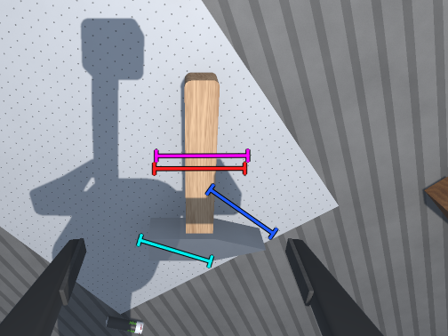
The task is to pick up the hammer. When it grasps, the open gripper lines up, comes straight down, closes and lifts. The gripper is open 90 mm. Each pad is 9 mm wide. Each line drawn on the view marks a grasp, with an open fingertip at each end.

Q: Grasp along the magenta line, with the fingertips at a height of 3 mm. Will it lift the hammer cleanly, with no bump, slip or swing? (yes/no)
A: no
